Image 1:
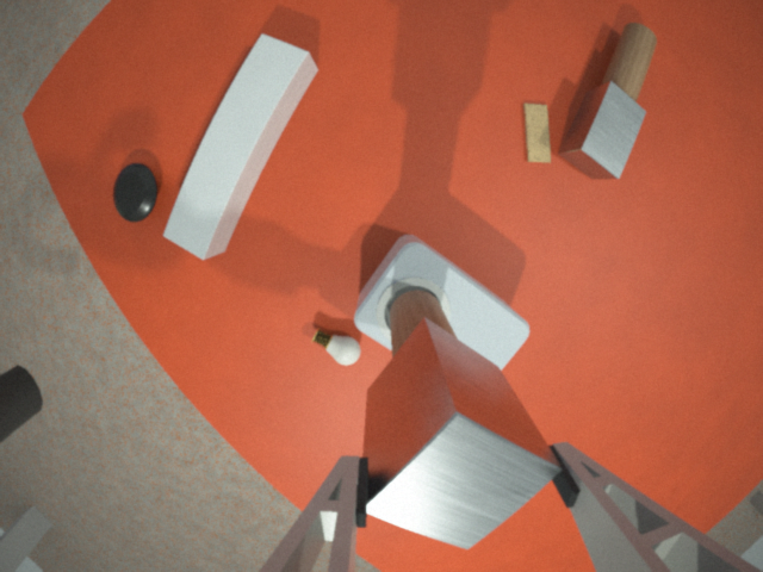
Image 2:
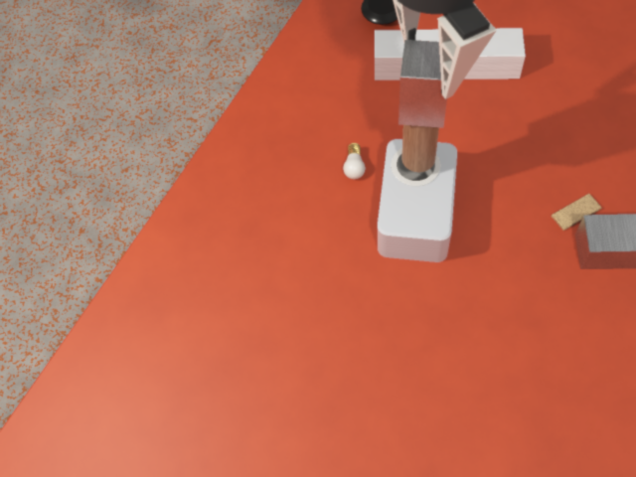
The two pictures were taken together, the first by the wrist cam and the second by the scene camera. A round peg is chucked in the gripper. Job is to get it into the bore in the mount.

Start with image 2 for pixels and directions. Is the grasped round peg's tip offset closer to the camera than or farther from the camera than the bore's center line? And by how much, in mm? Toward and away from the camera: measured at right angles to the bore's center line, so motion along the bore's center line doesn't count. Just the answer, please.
farther, 0.8 mm

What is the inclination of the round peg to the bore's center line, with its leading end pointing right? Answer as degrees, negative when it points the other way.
0
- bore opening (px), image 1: [413, 314]
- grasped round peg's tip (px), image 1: [416, 315]
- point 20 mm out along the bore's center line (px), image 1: [416, 326]
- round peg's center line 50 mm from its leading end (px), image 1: [426, 353]
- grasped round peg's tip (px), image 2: [418, 157]
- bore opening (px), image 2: [415, 164]
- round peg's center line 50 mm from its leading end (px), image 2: [421, 124]
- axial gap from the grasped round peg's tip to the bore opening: 9.6 mm
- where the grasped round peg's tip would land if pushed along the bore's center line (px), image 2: [418, 163]
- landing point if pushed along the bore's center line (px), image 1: [414, 310]

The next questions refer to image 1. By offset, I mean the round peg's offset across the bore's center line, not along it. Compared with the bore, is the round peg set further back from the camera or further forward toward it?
Further forward
